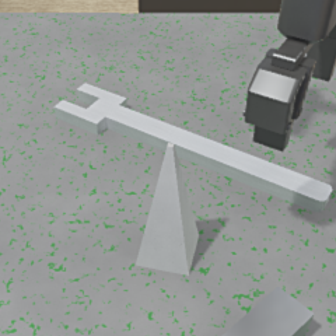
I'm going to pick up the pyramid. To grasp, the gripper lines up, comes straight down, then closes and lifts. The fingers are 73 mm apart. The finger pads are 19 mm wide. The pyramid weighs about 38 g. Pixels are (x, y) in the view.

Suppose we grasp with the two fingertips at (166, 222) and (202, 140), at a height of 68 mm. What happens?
It's held firmly, and lifts cleanly.
